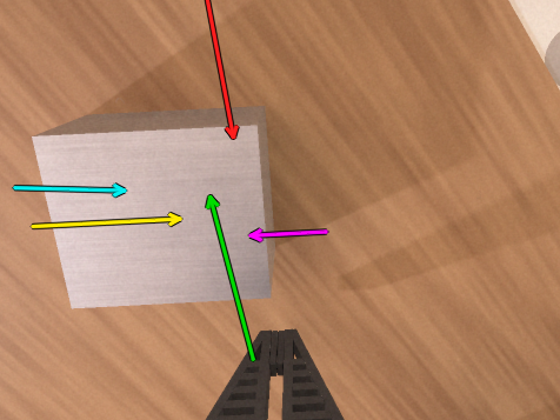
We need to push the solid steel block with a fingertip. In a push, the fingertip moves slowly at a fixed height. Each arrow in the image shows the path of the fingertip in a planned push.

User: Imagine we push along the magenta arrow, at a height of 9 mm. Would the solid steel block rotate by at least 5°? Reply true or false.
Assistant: true
